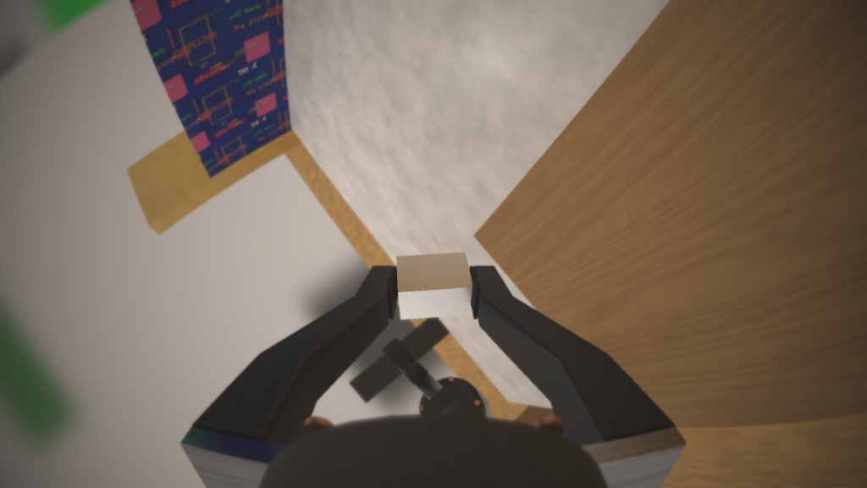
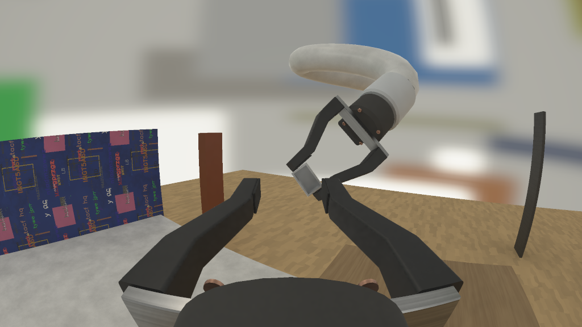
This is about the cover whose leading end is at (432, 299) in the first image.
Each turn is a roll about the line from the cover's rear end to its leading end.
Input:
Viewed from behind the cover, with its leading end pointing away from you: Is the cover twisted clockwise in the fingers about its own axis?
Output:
no
